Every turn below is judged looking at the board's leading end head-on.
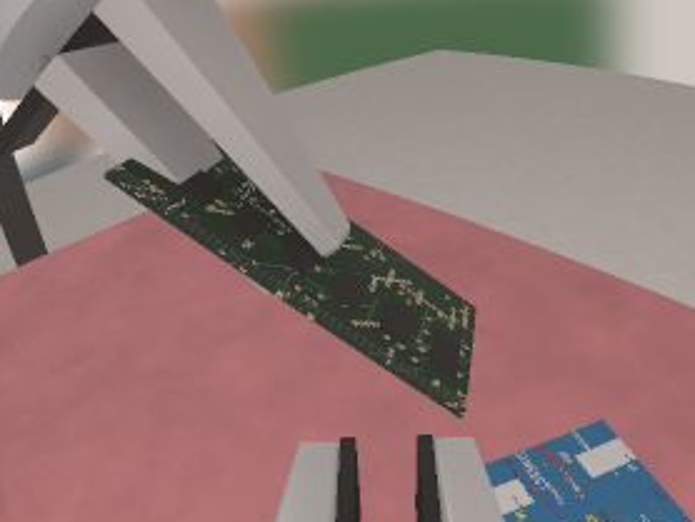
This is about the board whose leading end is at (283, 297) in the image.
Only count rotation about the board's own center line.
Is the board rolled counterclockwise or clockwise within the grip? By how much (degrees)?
19 degrees counterclockwise
